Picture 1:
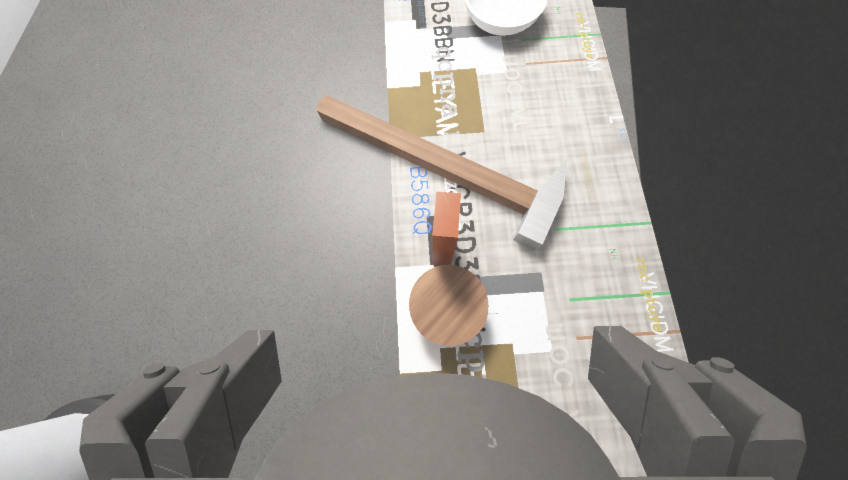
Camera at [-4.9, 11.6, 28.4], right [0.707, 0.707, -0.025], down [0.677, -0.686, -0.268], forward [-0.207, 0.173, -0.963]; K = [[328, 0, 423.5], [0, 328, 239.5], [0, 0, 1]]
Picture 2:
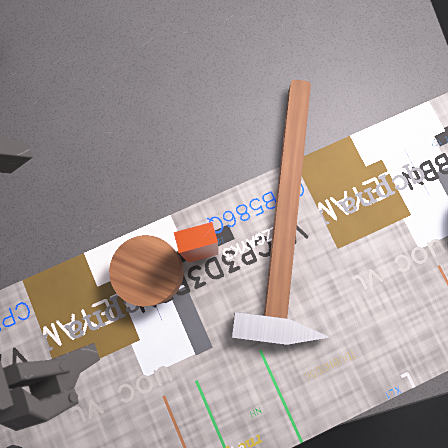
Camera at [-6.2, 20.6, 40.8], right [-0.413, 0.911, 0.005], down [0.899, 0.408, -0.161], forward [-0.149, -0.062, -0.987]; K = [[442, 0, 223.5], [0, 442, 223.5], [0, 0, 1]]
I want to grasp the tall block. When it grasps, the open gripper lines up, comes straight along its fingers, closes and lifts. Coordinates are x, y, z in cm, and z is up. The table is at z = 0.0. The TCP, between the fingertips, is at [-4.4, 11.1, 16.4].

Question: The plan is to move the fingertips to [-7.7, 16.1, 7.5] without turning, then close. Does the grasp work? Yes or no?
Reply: Yes
